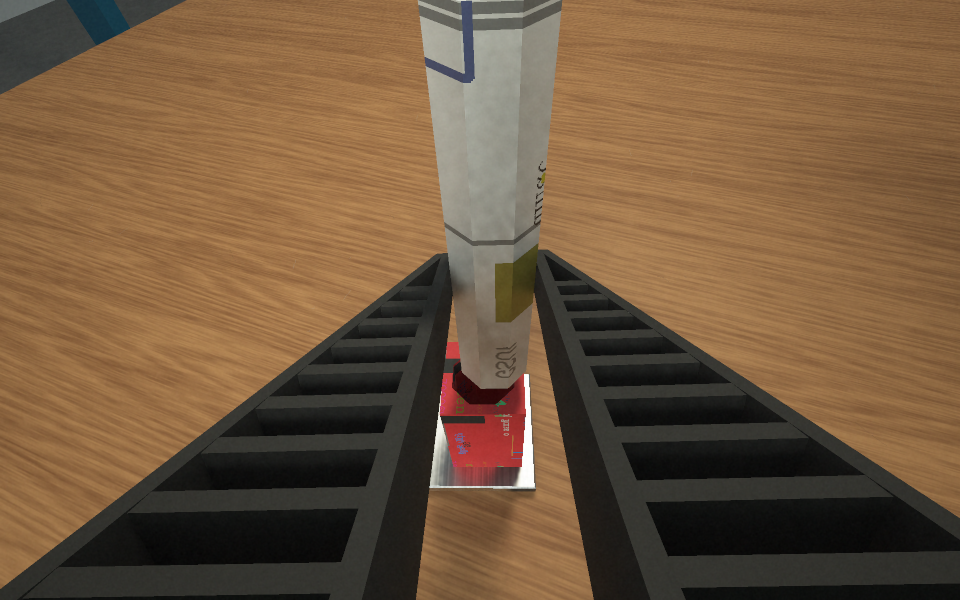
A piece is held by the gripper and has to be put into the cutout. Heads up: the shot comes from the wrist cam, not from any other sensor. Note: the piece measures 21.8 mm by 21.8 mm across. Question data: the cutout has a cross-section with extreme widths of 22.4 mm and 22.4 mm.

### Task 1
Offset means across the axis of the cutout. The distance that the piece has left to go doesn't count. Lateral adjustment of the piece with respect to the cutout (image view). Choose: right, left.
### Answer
Left
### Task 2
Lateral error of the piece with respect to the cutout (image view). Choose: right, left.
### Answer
Right
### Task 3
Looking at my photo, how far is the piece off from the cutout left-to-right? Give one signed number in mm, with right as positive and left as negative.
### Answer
+4.0 mm
